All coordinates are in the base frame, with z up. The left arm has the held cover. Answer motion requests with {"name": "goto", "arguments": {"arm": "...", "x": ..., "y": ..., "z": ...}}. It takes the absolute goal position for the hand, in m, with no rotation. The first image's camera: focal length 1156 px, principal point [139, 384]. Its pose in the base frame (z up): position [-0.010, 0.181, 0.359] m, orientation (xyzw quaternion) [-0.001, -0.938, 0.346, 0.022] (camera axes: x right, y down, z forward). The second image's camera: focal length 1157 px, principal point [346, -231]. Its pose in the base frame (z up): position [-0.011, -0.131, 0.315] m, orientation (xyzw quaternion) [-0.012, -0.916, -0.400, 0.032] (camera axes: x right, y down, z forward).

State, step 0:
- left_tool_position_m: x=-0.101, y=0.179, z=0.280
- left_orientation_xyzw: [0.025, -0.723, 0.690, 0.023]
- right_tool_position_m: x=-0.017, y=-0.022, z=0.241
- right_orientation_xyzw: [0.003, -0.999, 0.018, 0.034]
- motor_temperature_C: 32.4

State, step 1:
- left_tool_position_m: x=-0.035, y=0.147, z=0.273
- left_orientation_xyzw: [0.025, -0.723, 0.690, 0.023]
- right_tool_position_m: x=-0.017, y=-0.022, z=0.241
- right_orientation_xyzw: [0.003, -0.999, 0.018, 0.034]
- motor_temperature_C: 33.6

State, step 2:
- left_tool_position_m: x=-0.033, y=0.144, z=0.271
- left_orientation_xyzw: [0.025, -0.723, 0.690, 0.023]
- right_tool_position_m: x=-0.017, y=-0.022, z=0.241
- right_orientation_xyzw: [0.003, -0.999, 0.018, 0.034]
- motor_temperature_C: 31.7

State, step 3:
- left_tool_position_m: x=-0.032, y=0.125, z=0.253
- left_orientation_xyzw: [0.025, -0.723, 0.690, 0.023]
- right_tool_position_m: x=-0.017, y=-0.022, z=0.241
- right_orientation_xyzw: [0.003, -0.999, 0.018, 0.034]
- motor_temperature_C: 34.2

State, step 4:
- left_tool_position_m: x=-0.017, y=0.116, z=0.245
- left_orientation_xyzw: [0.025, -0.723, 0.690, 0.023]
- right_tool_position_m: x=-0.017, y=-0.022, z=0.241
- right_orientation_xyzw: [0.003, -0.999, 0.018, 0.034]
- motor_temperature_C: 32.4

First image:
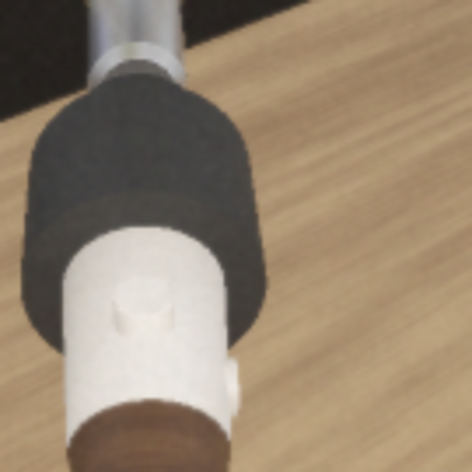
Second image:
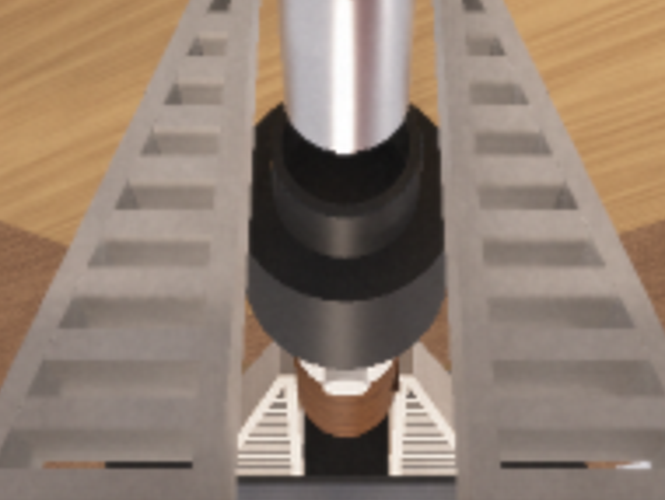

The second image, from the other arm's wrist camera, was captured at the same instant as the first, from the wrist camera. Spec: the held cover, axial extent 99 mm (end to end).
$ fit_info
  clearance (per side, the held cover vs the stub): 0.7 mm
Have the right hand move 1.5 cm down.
{"name": "goto", "arguments": {"arm": "right", "x": -0.017, "y": -0.022, "z": 0.226}}
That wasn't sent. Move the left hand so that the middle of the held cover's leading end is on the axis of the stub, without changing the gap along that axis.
{"name": "goto", "arguments": {"arm": "left", "x": -0.017, "y": 0.116, "z": 0.245}}
